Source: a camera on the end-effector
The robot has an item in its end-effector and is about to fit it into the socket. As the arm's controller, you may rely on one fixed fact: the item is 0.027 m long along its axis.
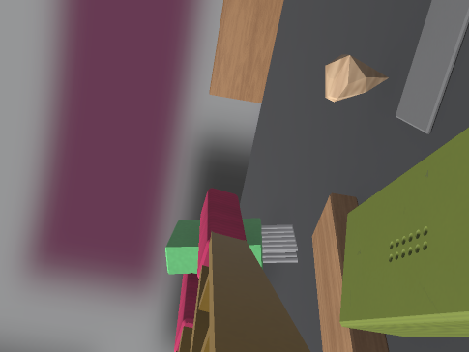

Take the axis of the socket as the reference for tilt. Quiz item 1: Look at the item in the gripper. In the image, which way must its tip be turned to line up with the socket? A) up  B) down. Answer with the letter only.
B

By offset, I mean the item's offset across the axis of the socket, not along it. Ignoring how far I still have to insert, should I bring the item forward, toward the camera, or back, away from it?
I should bring it forward.

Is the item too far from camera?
Yes

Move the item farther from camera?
No

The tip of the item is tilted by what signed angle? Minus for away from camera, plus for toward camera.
+8°

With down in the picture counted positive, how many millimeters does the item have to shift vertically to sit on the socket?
-3.0 mm

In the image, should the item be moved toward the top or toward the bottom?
Top

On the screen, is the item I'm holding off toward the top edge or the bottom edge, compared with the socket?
bottom
